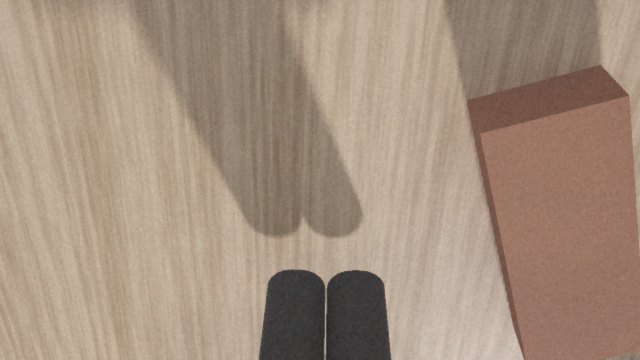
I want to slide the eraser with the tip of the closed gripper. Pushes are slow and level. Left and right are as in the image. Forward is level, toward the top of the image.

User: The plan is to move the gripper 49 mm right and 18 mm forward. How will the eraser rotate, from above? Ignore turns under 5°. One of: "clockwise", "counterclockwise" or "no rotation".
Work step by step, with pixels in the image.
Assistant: The push goes from [326, 286] to [624, 205].
In the image, it goes mostly right.
The center of mass is at [561, 233].
The push's line passes above the center of mass.
Pushing right, above the center of mass, turns it clockwise.
Answer: clockwise
